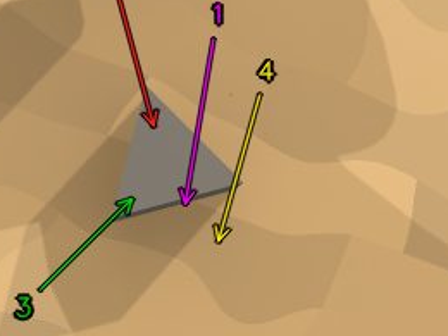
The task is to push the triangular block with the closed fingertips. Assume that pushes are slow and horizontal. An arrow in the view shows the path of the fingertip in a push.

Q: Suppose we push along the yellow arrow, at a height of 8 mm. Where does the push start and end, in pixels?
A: From [259, 94] to [218, 240]

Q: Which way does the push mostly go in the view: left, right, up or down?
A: down

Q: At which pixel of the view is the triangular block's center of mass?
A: [165, 166]

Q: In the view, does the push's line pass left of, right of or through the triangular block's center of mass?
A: Right of it

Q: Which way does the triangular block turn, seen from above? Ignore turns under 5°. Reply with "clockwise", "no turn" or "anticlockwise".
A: clockwise
